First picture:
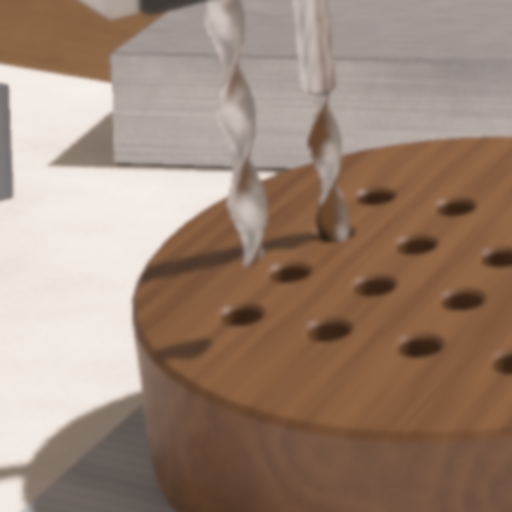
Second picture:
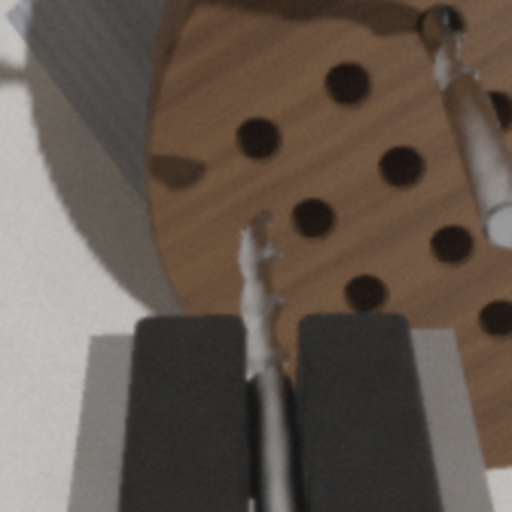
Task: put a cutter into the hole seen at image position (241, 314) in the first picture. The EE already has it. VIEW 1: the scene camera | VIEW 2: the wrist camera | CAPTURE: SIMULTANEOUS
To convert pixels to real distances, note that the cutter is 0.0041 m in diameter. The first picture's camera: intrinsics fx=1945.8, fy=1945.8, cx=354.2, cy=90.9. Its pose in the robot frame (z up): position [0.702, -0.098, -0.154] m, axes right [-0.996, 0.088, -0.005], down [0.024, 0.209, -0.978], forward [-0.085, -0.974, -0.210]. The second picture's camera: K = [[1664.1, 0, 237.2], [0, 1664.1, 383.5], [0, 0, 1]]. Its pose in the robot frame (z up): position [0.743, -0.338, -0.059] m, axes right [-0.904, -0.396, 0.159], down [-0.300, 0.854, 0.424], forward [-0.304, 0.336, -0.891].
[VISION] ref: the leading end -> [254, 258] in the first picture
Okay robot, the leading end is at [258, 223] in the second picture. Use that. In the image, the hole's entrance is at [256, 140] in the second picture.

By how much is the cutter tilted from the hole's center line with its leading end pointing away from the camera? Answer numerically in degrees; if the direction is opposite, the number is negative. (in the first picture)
-1

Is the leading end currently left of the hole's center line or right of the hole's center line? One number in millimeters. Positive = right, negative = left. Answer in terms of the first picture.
2

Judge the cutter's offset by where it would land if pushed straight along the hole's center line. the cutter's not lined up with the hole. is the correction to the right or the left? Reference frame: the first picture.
to the left

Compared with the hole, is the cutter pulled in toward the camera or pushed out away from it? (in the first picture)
Pulled in

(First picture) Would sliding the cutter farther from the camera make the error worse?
No
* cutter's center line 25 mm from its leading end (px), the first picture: [226, 35]
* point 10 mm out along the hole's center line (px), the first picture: [231, 232]
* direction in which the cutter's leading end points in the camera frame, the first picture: [0.09, 0.94, 0.33]
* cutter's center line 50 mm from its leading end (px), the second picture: [278, 497]
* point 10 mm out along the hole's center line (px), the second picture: [258, 179]
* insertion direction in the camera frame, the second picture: [-0.01, -0.51, 0.86]
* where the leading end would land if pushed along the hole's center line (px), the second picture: [256, 187]
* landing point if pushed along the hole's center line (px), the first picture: [262, 332]

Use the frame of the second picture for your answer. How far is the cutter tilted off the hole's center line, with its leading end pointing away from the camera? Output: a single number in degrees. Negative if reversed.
1
